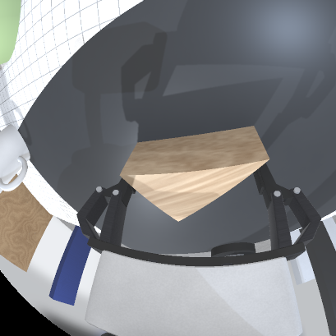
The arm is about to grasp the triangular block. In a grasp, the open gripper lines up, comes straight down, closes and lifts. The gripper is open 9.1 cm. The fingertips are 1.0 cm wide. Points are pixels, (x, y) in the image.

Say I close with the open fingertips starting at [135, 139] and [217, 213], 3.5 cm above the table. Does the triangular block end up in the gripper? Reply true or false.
true
